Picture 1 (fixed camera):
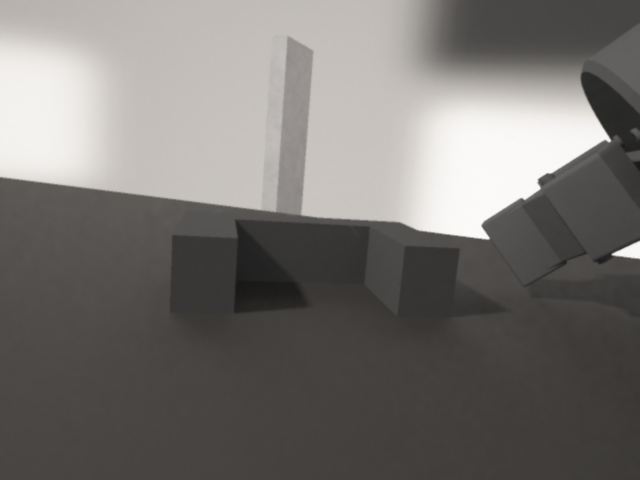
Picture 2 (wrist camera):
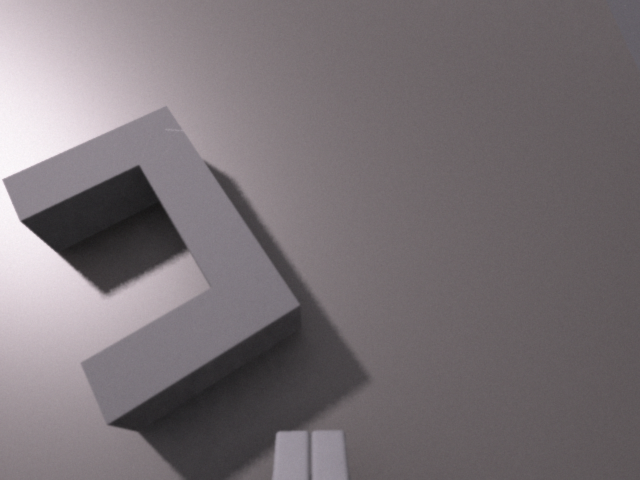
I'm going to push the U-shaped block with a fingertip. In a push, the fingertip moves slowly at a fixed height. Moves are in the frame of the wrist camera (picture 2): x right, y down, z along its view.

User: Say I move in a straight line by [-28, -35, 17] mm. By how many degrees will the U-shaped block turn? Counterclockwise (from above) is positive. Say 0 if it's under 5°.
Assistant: 0
